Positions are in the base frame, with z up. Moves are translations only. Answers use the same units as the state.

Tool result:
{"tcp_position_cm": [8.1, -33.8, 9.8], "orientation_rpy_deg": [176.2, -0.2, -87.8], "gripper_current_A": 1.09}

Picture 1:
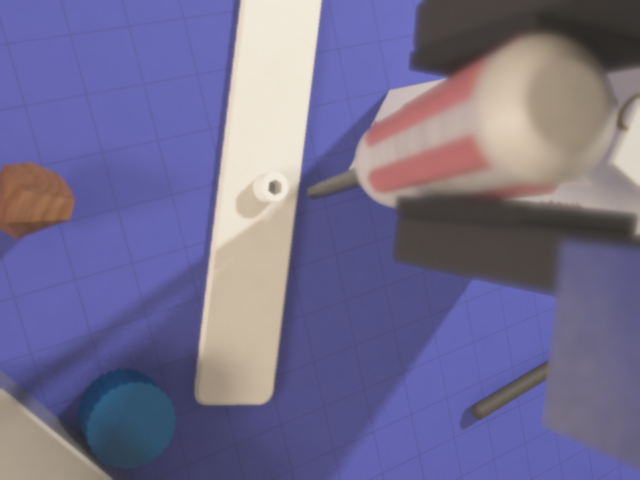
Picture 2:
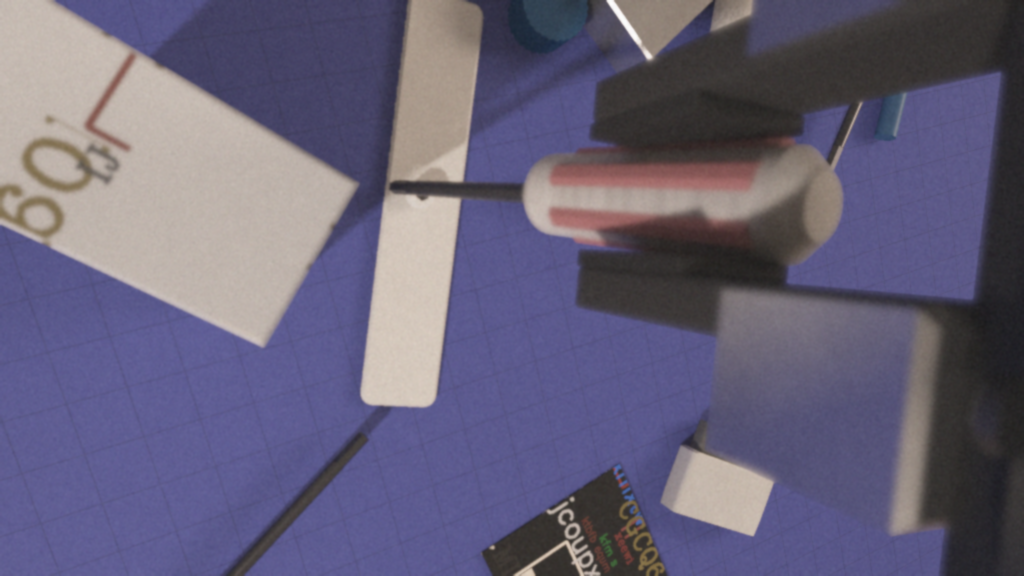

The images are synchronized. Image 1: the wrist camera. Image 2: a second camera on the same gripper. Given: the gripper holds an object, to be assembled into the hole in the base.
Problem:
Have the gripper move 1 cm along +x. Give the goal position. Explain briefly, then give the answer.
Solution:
Now at [8.1, -33.8, 9.8]
Move by [1.0, 0.0, 0.0]
x: 8.1 + 1.0 = 9.1
y: -33.8 + 0.0 = -33.8
z: 9.8 + 0.0 = 9.8
Final answer: [9.1, -33.8, 9.8]
